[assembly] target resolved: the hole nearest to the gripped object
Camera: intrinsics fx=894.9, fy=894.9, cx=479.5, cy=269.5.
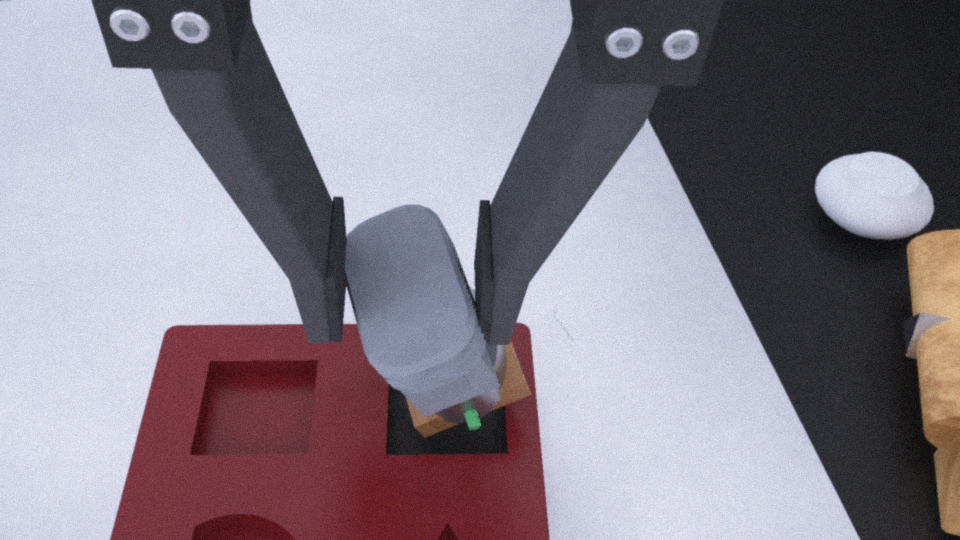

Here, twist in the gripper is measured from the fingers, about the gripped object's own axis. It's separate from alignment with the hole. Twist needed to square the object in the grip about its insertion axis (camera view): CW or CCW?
CW

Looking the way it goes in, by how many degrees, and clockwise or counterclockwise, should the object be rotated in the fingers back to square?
It should be rotated 17° clockwise back to square.

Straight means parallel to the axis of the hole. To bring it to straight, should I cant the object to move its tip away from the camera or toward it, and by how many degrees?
Tip toward the camera, 15°

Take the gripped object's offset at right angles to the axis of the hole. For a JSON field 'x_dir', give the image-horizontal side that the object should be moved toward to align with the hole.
left

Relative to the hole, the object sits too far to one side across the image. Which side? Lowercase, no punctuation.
right

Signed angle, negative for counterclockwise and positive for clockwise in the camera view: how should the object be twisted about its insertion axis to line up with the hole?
15°

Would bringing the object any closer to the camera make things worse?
No

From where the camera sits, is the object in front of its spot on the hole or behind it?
behind

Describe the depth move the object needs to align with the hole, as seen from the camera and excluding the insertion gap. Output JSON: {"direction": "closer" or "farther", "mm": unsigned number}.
{"direction": "closer", "mm": 6.1}

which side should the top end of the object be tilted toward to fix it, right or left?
right

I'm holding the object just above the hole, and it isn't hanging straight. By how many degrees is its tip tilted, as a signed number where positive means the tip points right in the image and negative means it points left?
15°
